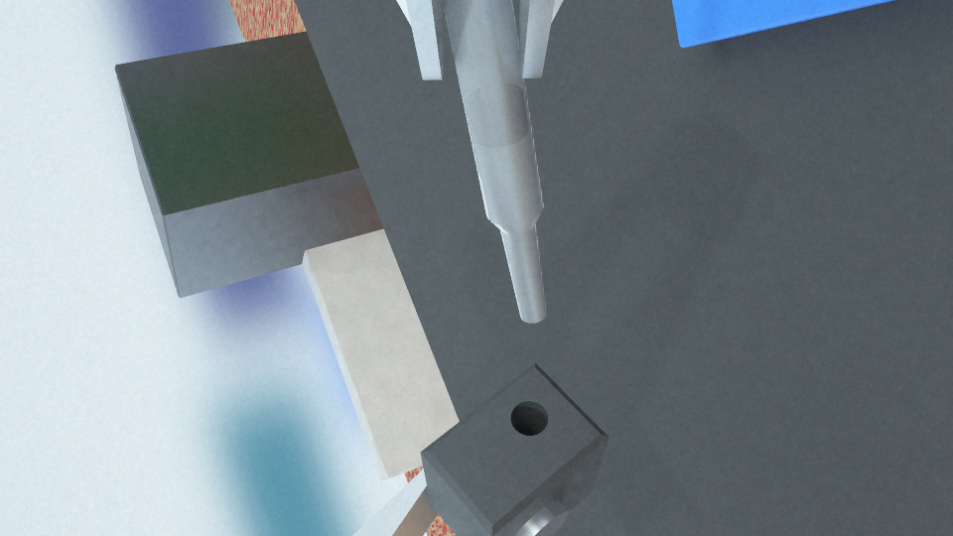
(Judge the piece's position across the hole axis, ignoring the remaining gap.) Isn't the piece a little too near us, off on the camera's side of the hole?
No
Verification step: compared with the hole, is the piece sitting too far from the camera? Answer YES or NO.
YES
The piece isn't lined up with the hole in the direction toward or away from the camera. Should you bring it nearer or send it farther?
Nearer
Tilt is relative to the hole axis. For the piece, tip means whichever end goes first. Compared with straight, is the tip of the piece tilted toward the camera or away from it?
The tip is tilted 16° toward the camera.
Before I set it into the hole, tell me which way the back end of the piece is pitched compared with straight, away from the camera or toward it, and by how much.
Away from the camera by 16°
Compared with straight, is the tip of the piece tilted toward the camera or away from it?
The tip is tilted 16° toward the camera.
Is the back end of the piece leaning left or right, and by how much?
Left, 11°
